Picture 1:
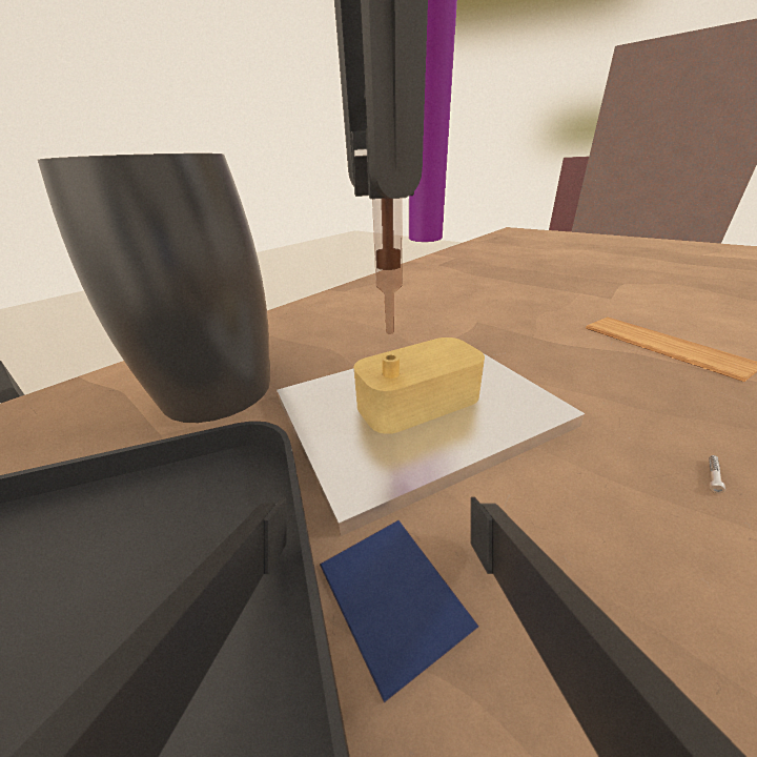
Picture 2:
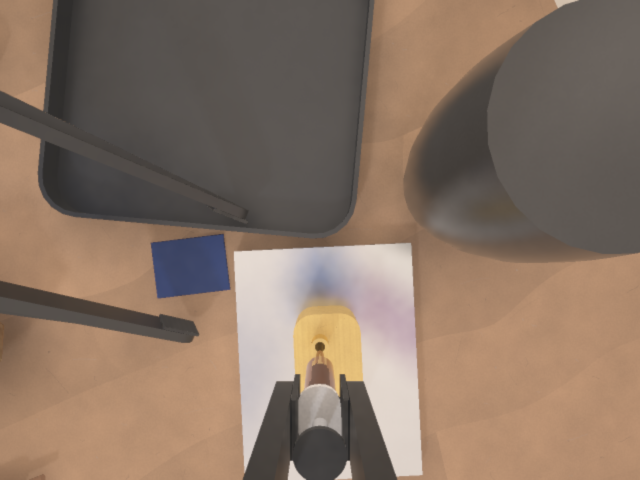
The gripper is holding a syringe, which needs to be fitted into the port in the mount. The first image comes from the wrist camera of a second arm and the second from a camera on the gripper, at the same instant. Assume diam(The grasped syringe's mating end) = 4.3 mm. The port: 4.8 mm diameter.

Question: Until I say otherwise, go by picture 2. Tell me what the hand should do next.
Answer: It's lined up and straight, so slide it straight in.
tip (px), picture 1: (390, 332)
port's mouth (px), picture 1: (390, 357)
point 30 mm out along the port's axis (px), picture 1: (389, 291)
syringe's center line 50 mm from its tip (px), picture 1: (387, 202)
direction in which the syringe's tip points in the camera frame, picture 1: [0.04, 0.85, 0.53]
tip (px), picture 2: (320, 354)
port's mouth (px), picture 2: (320, 346)
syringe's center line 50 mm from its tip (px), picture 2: (320, 401)
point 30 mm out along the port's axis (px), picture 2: (320, 367)
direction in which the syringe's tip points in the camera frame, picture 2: [0.00, 0.00, 1.00]
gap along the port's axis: 12.1 mm
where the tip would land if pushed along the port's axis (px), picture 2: (320, 346)
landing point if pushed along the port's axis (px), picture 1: (390, 357)
